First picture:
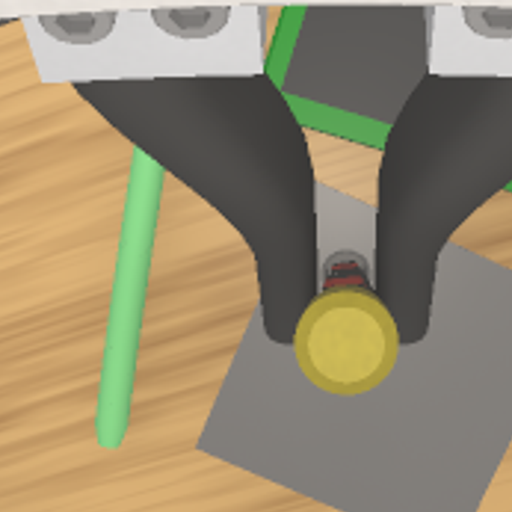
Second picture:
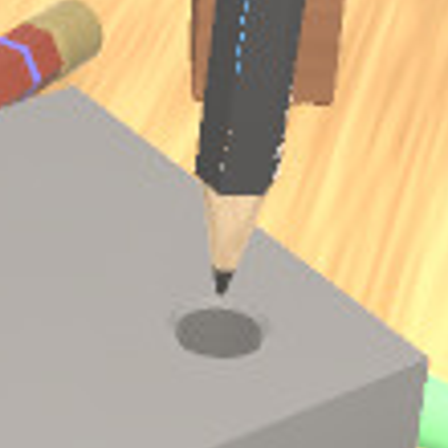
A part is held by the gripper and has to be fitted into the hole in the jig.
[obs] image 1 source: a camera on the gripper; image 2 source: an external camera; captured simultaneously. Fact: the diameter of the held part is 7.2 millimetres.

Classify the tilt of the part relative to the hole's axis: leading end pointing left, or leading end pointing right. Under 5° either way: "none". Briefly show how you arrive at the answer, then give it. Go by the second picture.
Leading end at (220, 292)
20 mm back along its center line: (247, 93)
If it were straight, that would be at (237, 90)
The difference has a component of 10.8 px right
At about 12.31 px/mm, that's 10.8 / 12.31 = 0.9 mm
Its tail end leans asin(0.9 / 20) = 3° that way, so its leading end points left
=> none
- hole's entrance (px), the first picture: (346, 274)
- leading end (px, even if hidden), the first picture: (346, 277)
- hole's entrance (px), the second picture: (219, 326)
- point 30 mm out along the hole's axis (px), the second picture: (244, 20)
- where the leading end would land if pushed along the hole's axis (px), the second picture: (217, 326)
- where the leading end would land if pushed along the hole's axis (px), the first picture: (346, 275)
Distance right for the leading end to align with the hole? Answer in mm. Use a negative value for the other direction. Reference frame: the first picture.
0.0
